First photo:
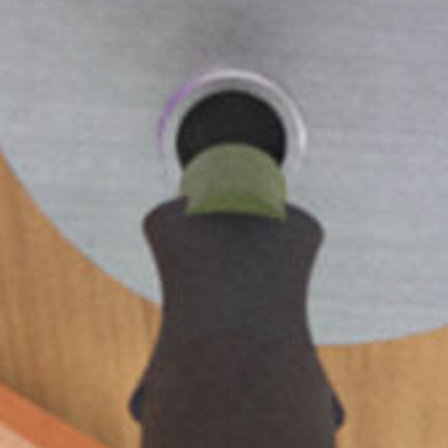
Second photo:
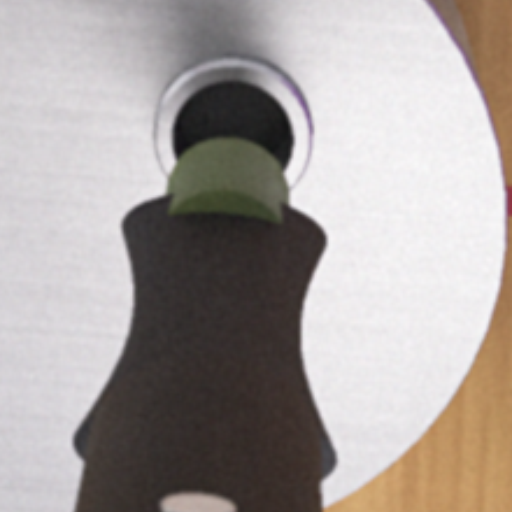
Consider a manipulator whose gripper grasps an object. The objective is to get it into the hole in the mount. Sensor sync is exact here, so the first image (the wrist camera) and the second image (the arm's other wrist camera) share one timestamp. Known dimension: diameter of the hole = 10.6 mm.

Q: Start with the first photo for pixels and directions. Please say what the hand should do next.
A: It's lined up and straight, so slide it straight in.
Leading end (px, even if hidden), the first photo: [232, 195]
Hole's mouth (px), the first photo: [231, 144]
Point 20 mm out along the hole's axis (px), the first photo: [233, 241]
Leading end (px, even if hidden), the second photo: [228, 195]
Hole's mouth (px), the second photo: [232, 141]
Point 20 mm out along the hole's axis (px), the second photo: [223, 246]
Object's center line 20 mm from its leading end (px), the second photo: [217, 319]
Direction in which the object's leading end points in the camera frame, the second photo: [0.02, -0.62, 0.79]
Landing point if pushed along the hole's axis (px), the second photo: [232, 141]
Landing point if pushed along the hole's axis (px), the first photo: [231, 144]
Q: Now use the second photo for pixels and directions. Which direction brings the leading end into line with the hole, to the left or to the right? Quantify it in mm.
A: 0.0 mm
